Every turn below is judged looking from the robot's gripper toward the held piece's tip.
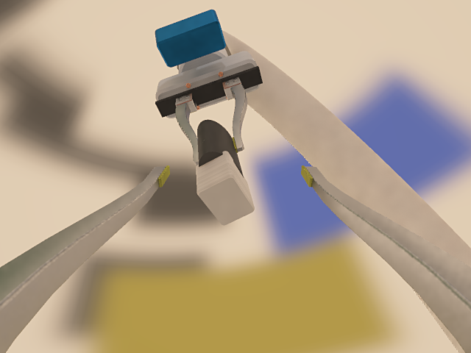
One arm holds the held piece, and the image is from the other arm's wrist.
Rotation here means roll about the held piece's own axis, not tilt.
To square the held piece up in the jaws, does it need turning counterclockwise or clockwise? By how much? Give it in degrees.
counterclockwise, 10°
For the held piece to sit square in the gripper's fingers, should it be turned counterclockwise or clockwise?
counterclockwise
